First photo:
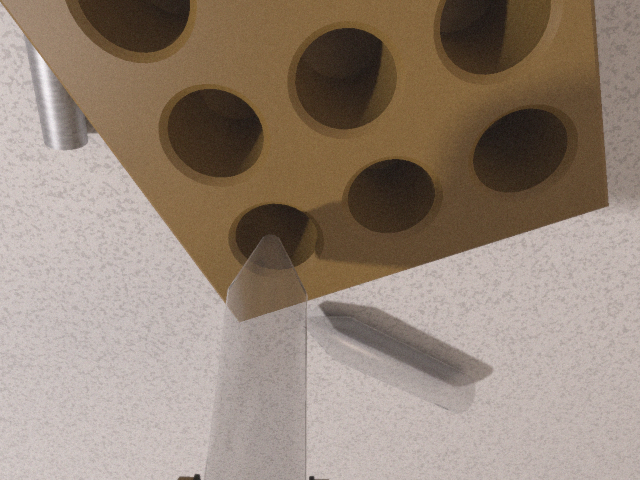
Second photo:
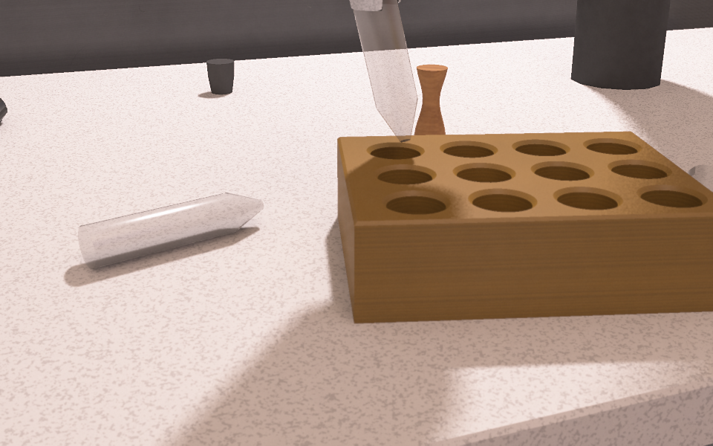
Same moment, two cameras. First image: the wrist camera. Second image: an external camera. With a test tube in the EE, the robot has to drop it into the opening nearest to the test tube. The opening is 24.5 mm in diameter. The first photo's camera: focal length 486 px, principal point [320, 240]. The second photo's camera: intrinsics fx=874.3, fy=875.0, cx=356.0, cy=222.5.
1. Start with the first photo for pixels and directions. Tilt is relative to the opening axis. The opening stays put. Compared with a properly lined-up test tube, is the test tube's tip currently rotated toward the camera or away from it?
The tip is rotated 14° toward the camera.
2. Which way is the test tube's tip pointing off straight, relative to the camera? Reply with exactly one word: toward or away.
toward
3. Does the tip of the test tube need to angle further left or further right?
Further right
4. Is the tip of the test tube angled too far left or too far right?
Too far left
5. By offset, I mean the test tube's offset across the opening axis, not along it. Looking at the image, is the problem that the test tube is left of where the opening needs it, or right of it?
It's left of it.
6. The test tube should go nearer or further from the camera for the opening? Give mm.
Further, 4.3 mm.
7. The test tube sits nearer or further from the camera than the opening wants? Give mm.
Nearer, 4.3 mm.
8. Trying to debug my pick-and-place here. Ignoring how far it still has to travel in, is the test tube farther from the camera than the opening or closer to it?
Closer
